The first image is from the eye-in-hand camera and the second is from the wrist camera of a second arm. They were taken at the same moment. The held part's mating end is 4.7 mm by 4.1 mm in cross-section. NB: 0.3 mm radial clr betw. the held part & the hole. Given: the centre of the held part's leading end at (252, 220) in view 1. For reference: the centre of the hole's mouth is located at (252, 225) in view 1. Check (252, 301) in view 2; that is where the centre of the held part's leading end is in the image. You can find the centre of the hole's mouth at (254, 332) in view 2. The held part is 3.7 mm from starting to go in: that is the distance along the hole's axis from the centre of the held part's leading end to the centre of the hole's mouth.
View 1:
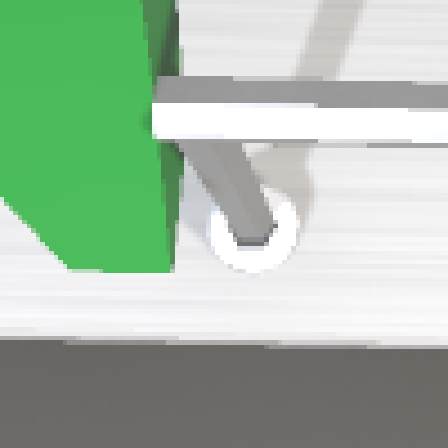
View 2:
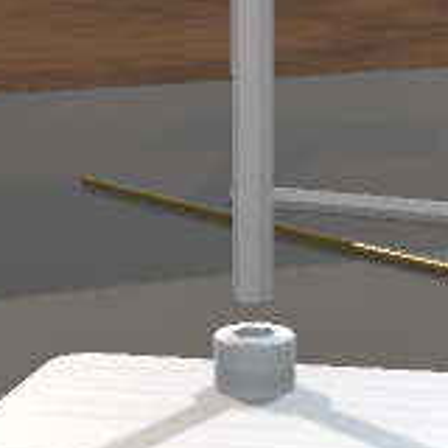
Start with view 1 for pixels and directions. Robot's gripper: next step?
It's lined up and straight, so push it straight in.
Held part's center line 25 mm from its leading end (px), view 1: (234, 188)
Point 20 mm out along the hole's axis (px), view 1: (239, 200)
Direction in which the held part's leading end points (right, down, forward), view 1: [-0.02, 0.14, 0.99]
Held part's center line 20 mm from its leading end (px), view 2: (252, 126)
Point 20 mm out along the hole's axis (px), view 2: (253, 159)
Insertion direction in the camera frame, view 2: [0.01, 0.96, 0.28]
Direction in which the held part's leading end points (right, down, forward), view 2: [0.00, 0.96, 0.28]
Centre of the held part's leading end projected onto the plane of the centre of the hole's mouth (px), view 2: (252, 332)
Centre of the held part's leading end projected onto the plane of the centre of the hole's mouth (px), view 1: (254, 225)
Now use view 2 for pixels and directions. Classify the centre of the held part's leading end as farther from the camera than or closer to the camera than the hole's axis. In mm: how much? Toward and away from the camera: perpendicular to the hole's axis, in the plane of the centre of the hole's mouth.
0.0 mm
